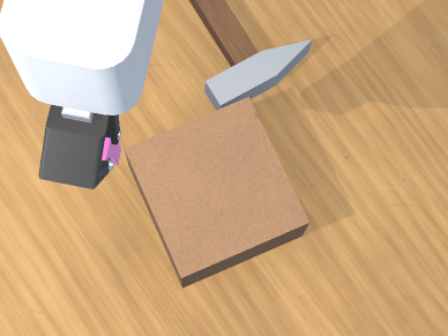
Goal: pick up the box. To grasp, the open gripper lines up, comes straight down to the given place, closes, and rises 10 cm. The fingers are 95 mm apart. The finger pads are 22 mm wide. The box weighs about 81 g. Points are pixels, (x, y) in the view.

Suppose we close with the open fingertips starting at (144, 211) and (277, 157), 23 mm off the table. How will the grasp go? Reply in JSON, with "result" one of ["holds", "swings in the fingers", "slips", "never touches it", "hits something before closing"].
{"result": "holds"}
